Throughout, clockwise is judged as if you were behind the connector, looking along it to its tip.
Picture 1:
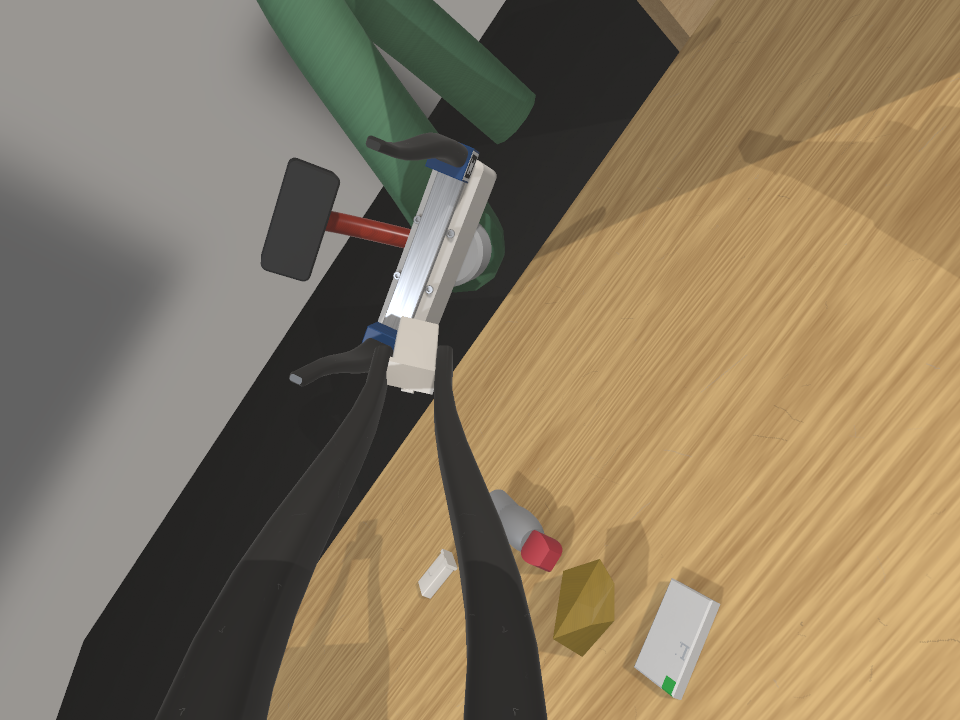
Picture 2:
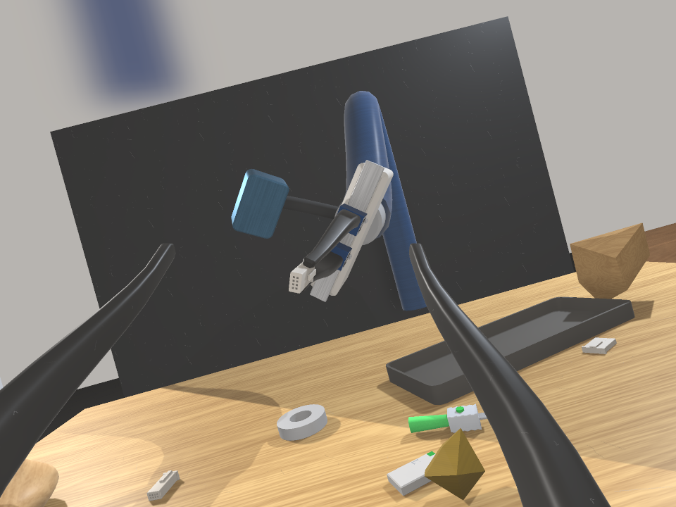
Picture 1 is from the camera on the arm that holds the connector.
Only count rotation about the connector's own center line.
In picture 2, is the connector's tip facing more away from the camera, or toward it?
Toward

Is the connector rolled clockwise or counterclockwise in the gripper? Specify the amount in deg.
Clockwise, 15°
